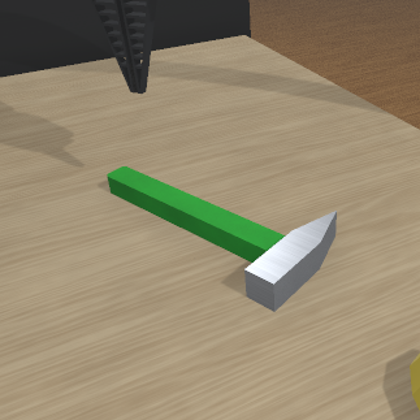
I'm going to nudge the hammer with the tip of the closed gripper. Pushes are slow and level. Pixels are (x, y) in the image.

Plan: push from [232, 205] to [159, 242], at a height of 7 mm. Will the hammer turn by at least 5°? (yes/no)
yes

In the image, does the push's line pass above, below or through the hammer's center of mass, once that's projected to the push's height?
Above it

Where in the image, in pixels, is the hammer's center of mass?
[279, 254]
